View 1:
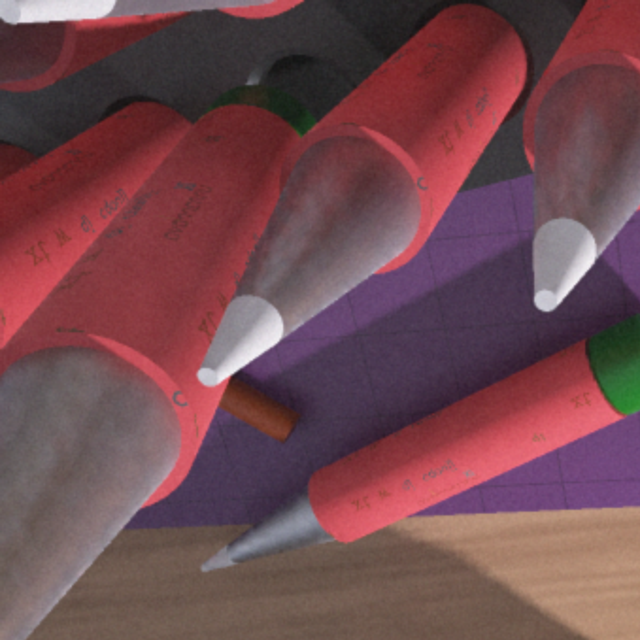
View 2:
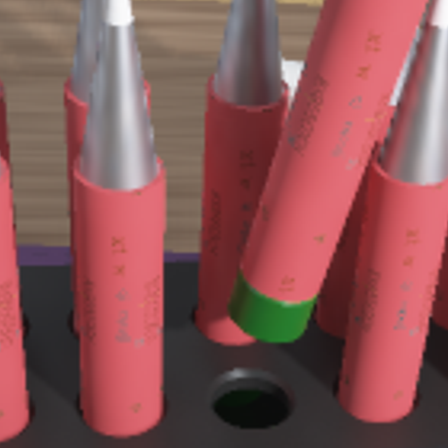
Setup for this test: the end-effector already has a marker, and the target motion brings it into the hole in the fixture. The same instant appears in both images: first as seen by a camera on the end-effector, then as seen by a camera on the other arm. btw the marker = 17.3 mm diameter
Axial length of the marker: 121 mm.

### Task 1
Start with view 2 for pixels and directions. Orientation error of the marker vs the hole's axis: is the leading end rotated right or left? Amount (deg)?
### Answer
11 deg left

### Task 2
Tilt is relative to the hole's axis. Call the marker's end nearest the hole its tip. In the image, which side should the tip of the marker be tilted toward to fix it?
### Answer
Right

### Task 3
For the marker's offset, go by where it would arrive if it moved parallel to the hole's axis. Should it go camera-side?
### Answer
Yes.

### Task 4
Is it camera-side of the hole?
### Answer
No.
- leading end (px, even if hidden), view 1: (264, 143)
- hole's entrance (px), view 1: (305, 113)
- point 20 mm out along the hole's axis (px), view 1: (260, 151)
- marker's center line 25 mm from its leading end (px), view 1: (229, 199)
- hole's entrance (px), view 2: (251, 398)
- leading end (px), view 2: (265, 319)
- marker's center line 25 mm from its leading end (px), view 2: (297, 224)
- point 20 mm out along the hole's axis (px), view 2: (257, 328)
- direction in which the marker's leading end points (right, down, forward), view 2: [-0.29, 0.65, 0.70]
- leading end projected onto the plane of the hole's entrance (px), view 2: (258, 394)
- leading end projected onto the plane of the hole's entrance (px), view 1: (312, 102)

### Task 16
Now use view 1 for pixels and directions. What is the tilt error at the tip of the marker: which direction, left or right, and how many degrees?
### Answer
Left, 11°

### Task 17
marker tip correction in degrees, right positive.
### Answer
11
